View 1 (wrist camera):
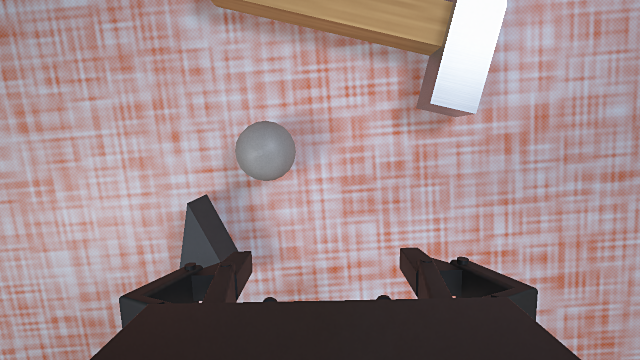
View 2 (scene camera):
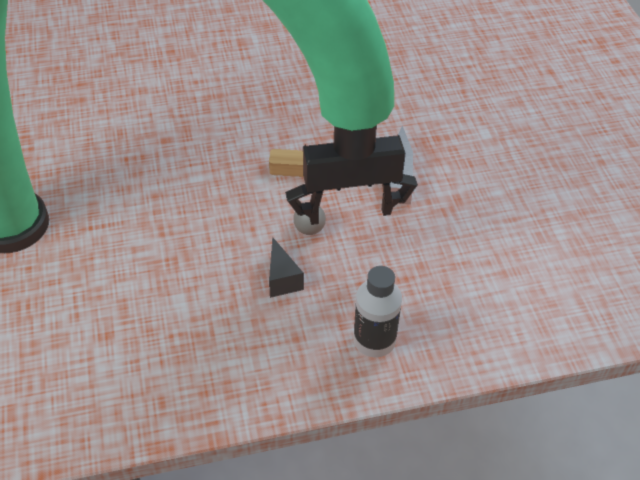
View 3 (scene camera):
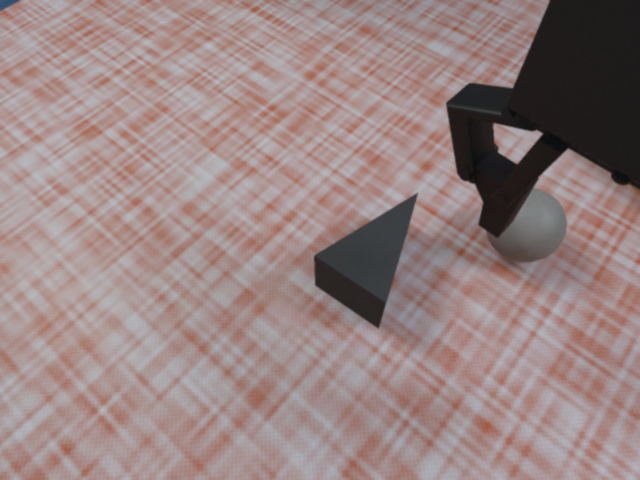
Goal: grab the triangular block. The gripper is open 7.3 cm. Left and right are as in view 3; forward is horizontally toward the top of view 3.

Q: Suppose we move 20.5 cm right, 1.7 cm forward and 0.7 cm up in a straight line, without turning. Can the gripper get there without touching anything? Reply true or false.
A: true
